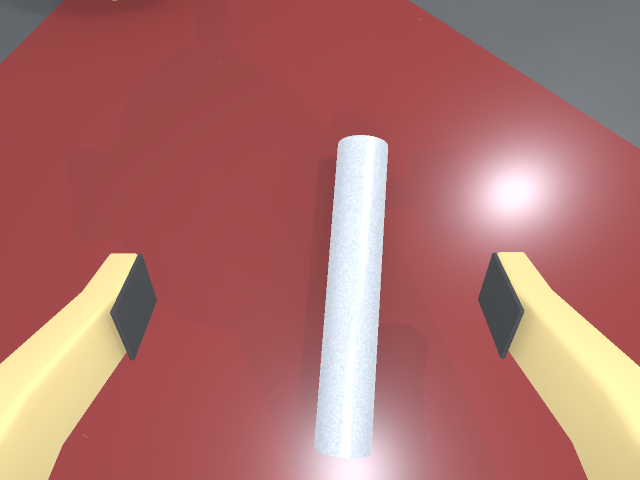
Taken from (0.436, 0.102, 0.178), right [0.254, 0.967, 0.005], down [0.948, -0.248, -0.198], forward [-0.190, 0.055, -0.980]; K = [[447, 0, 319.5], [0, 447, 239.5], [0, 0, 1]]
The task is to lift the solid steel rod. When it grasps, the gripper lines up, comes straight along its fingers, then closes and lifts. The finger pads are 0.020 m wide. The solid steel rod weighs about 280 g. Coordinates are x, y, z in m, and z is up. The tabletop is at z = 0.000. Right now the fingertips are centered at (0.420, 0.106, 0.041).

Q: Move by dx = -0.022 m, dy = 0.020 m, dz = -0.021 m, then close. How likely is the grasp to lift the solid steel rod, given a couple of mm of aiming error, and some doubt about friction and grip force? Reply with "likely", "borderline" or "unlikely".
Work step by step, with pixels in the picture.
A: Open fingertips: (215, 213) and (496, 213)
Their height above the table: 0.019 m
Way in: clear.
The fingers overlap it by 0.012 m from their tips.
Width at the pads: 0.019 m
Once gripped, the pads press on it about 15° from head-on.
Weight: about 280 g
Center of mass: (353, 287)
The pads can hold that.
Answer: likely

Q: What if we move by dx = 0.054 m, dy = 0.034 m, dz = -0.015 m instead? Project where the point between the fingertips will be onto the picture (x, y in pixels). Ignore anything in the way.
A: (462, 418)

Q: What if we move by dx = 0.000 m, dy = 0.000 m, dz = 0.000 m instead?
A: (317, 277)

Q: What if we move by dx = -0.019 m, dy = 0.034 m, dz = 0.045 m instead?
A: (443, 130)

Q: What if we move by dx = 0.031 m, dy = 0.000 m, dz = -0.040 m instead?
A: (338, 368)
